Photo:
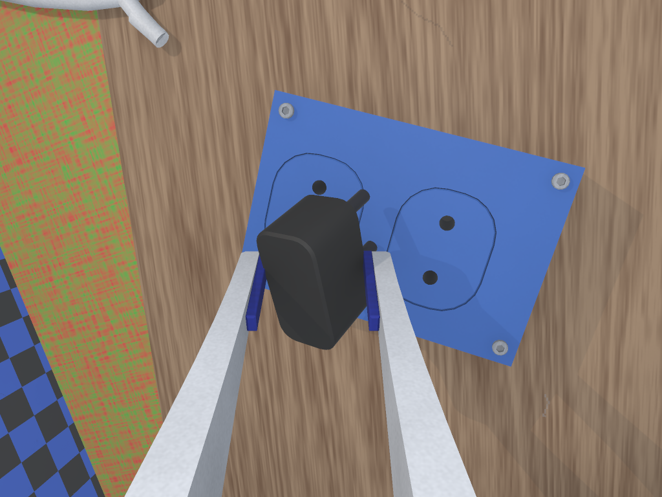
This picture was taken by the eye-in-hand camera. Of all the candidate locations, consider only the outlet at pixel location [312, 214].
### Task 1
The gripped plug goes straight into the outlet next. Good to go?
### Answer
Not yet. Swing the gripped plug's back end 21° right and 21° up in the image, pivoting on its tip. Roll it 15° clockwise, as seen from its back end. Shift the gripped plug 19.8 mm left and 0.7 mm up in the image. Then slide it straight in.
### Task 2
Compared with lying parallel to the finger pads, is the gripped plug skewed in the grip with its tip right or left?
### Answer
right
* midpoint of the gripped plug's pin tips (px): x=368, y=220
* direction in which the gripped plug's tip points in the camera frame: [0.54, -0.52, 0.66]
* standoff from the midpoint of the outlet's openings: 4.4 mm
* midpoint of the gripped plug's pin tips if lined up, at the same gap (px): x=309, y=216
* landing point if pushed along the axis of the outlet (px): x=370, y=218
